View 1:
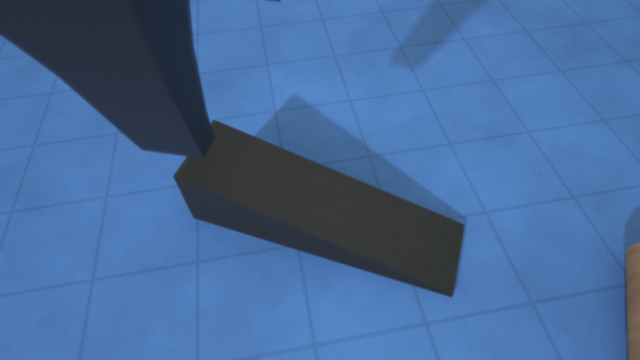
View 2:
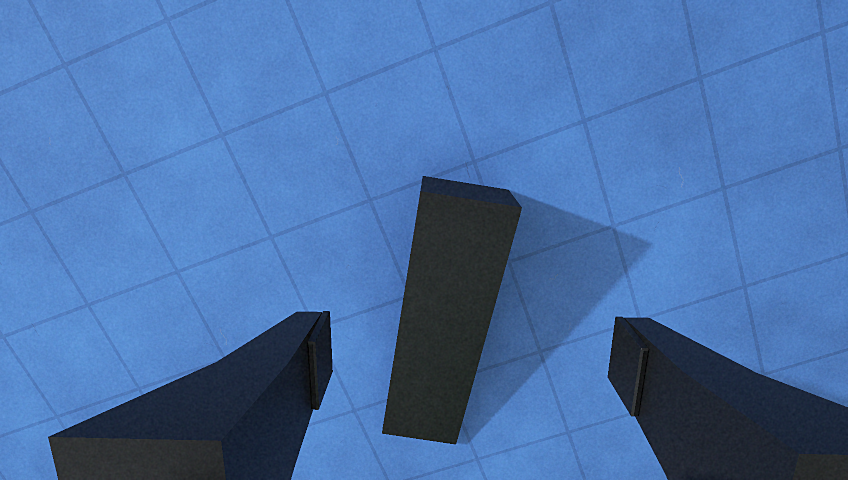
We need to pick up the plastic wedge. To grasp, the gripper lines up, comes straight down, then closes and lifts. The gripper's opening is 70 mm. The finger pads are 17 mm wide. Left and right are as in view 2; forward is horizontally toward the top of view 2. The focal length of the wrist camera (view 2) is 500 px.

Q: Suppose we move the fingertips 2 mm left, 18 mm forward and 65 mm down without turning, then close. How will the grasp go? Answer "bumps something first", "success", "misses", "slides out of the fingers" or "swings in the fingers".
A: success
